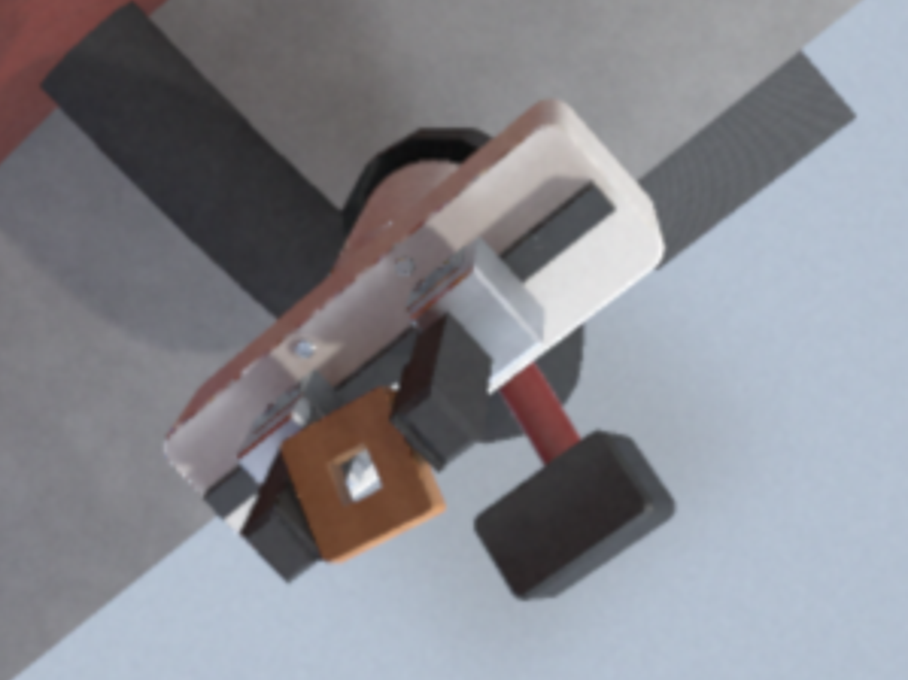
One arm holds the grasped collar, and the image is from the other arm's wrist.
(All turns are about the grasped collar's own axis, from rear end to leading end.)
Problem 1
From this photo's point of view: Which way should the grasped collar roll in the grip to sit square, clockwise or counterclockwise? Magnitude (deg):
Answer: 9° counterclockwise

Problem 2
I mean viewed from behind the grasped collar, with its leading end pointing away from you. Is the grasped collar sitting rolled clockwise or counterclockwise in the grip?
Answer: counterclockwise

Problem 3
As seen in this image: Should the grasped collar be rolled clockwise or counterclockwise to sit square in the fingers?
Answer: counterclockwise

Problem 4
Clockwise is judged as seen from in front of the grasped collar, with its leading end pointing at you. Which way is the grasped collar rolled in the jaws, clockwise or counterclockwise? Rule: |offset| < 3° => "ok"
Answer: clockwise

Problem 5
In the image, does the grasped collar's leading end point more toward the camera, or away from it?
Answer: toward
